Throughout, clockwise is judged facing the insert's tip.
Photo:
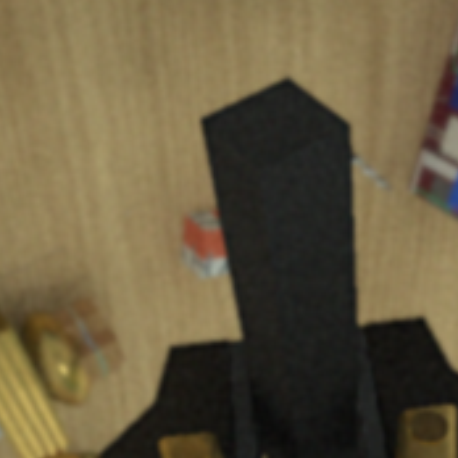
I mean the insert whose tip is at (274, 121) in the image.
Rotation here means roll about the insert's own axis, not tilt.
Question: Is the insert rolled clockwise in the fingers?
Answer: No
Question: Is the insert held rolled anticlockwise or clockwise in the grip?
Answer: Anticlockwise
